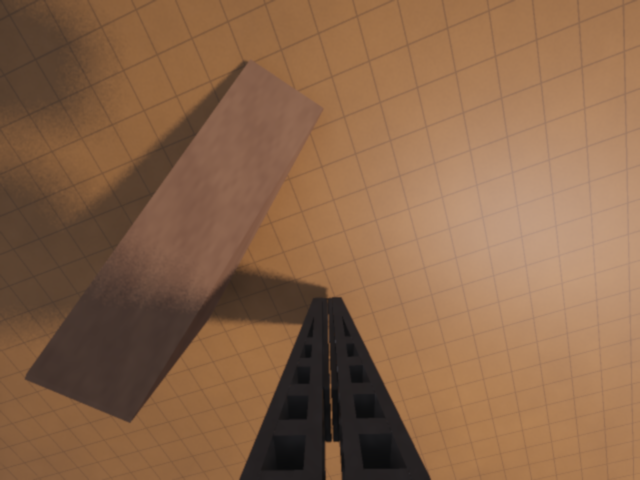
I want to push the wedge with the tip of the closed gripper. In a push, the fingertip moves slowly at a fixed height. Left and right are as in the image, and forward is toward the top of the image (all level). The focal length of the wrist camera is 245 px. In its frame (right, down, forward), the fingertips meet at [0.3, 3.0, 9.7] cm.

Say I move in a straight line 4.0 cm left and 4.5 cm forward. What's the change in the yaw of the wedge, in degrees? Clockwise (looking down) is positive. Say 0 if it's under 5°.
-32
